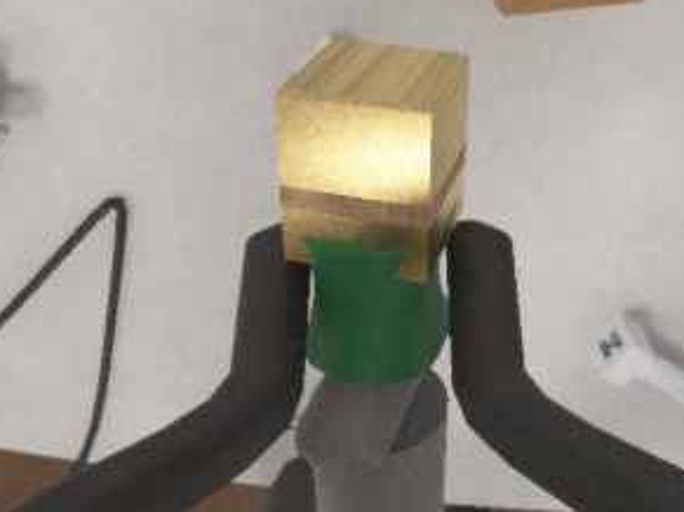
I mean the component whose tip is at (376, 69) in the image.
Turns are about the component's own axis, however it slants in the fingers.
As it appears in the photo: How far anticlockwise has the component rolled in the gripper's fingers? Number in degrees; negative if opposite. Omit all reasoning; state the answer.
-16.7

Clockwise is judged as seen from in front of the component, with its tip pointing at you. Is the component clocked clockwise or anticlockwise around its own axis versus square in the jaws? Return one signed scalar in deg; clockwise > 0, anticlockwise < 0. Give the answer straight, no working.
16.7
